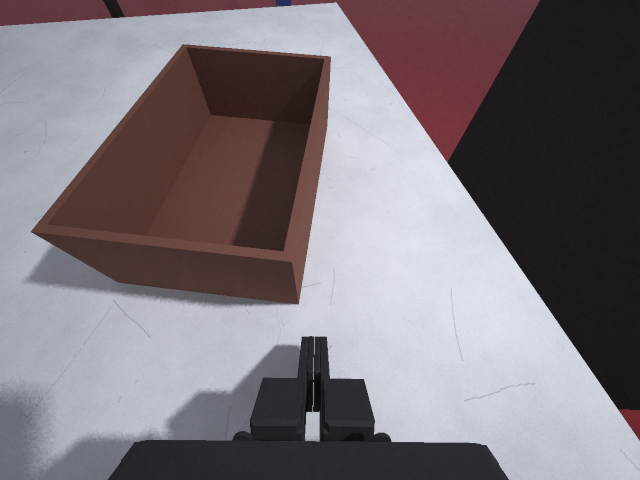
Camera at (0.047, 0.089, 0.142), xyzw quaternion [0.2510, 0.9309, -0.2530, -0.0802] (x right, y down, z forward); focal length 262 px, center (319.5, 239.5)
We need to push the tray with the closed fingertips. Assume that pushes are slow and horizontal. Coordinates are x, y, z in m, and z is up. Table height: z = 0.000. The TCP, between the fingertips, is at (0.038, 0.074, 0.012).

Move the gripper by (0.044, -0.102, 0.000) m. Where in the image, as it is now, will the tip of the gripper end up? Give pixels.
(161, 231)

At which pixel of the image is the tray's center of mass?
(236, 167)

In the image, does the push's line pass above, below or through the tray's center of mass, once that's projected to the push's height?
Below it

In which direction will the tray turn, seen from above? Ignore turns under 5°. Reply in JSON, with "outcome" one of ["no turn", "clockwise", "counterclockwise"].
{"outcome": "clockwise"}
